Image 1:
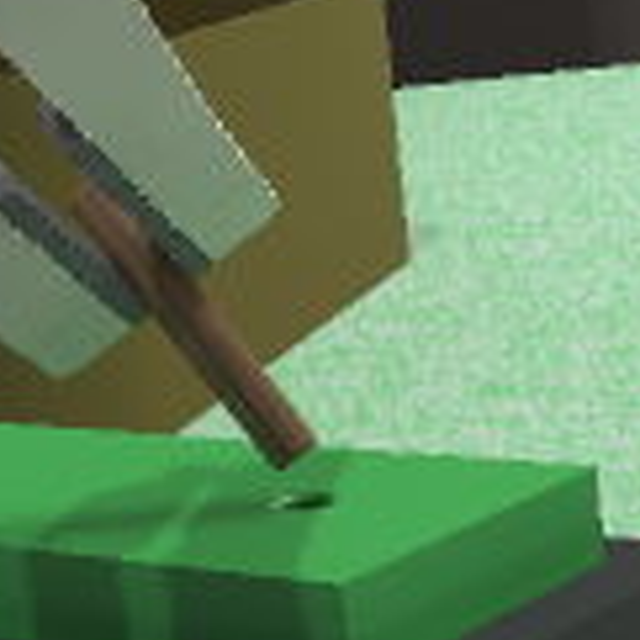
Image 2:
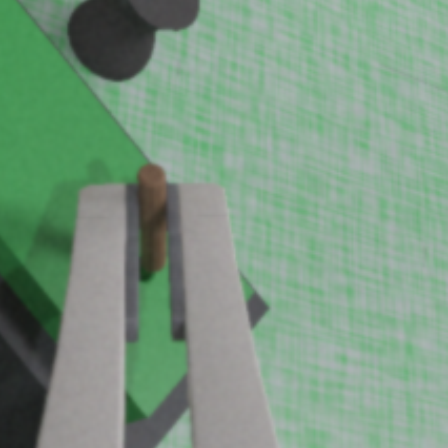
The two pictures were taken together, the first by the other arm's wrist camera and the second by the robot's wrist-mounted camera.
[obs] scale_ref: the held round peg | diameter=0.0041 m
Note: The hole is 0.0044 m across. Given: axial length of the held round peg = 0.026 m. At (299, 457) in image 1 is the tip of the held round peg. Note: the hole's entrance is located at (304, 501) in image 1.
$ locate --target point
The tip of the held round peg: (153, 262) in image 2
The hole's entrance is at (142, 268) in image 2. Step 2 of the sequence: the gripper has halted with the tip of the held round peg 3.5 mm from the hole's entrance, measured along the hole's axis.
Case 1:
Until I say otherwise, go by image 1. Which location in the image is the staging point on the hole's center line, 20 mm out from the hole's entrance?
(274, 244)
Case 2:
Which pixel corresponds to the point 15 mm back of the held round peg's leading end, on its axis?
(177, 302)
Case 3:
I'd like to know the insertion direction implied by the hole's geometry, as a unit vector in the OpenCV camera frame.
[0.10, 0.96, 0.27]
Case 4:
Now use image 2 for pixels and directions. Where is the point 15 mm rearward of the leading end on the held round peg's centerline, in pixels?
(152, 215)
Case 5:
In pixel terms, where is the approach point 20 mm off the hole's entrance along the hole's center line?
(209, 233)
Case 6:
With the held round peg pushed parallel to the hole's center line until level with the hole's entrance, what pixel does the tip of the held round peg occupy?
(142, 268)
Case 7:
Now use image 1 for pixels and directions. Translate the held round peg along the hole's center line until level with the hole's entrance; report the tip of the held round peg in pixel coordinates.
(304, 501)
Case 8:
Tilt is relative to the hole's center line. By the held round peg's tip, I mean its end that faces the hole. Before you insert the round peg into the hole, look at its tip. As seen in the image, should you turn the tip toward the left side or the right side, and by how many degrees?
The left side, 31 degrees
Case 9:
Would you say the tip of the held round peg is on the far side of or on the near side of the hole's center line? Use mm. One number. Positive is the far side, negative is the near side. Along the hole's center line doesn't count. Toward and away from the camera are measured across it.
0.0
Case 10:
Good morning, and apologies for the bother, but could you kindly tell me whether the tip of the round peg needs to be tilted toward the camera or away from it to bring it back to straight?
Away
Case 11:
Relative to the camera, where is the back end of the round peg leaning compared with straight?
Away from the camera
